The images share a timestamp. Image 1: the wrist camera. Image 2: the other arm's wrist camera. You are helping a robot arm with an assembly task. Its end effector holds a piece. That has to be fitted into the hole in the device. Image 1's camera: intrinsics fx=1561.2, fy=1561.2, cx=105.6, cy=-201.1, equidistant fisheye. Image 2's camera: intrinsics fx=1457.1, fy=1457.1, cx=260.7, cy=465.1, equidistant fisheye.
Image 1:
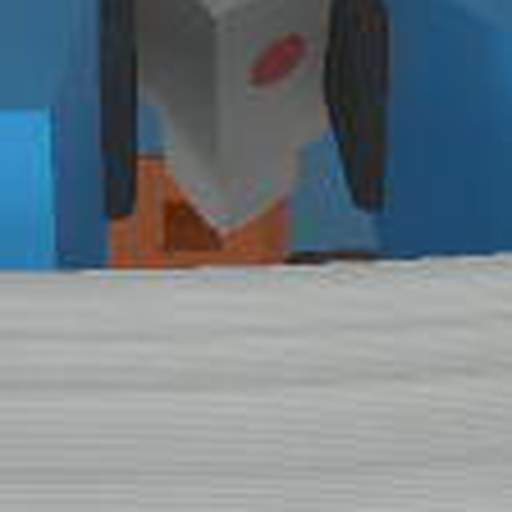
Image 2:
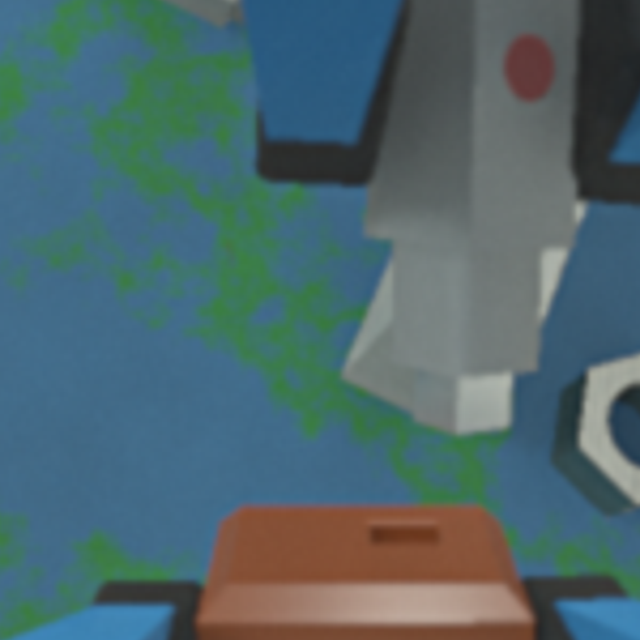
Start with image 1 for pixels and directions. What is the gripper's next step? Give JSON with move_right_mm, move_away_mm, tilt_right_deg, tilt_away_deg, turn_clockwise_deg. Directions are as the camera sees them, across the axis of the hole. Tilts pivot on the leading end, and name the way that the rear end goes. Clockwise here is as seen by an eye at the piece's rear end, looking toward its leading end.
{"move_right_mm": -3.8, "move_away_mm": 3.9, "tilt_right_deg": -2, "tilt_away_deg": -2, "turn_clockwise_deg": 34}
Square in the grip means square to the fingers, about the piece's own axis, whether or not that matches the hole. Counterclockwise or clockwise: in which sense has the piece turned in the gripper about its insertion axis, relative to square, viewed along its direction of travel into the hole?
Counterclockwise
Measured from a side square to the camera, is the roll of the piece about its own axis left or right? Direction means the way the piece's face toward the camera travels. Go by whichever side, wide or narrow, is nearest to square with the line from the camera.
right
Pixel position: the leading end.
(230, 202)
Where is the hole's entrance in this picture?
(191, 225)
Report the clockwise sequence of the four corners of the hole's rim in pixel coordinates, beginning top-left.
(162, 200), (220, 199), (220, 250), (160, 250)
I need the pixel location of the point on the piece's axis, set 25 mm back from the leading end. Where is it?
(228, 28)
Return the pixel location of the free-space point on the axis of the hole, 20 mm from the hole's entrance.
(178, 110)
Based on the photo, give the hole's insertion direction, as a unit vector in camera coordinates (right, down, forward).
[0.10, 0.71, 0.70]
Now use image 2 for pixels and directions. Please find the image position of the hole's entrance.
(404, 532)
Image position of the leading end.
(461, 424)
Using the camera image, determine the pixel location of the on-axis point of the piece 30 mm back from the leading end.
(473, 39)
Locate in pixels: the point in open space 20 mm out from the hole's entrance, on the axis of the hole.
(406, 293)
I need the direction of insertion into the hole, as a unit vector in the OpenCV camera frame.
[0.02, 0.96, 0.28]
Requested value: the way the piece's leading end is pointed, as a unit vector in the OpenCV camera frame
[-0.01, 0.97, 0.24]
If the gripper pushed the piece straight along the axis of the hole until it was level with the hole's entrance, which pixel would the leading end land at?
(458, 546)
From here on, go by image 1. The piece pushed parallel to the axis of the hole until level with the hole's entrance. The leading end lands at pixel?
(234, 256)
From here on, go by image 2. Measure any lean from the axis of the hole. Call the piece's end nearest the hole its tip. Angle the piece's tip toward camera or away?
away
